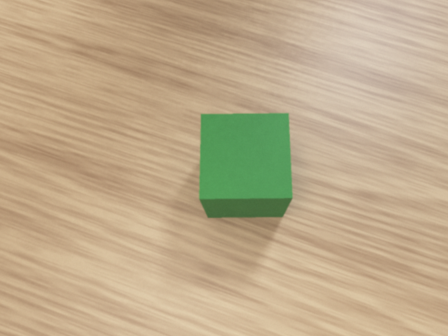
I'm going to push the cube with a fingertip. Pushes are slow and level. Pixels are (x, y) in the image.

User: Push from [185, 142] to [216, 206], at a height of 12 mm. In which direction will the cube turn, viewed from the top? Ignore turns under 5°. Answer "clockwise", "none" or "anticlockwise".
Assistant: anticlockwise
